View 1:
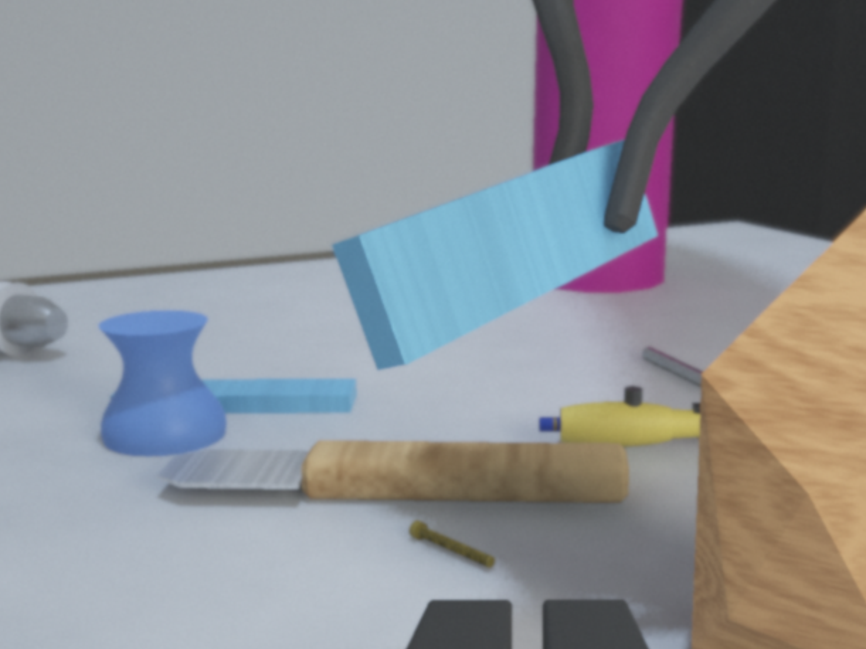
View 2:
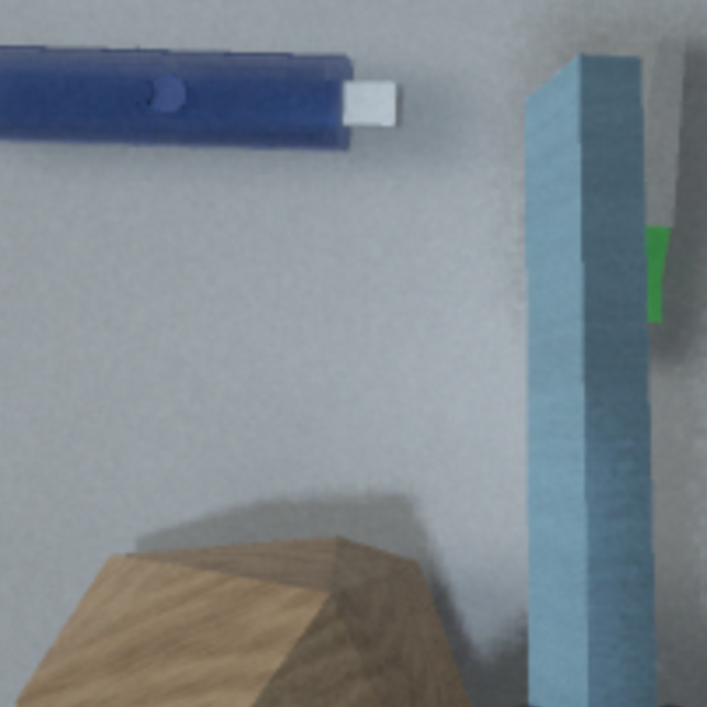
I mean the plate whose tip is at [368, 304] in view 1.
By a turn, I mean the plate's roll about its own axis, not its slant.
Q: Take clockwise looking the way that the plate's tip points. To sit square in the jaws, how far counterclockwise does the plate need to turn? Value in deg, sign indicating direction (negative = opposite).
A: 17.7

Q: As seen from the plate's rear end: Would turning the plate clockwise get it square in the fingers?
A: No
